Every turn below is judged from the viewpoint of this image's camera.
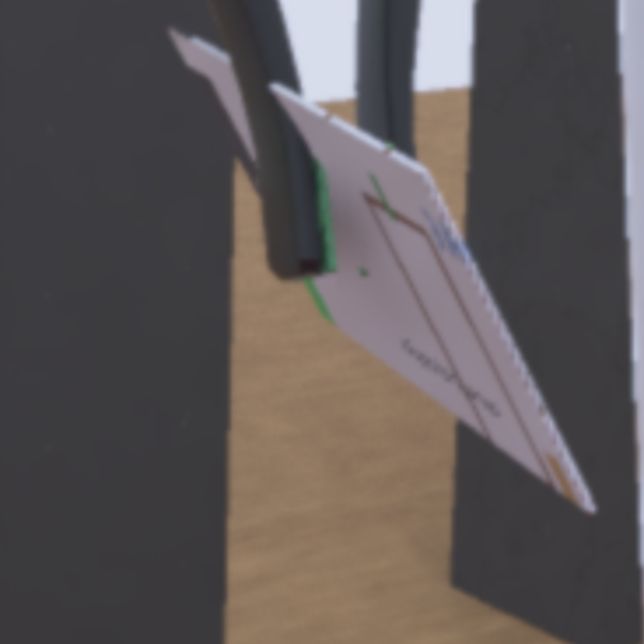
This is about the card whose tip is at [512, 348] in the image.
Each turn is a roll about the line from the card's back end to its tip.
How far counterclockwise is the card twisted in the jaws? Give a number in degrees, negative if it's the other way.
30
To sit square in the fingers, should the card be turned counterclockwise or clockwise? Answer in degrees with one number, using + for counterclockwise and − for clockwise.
-30
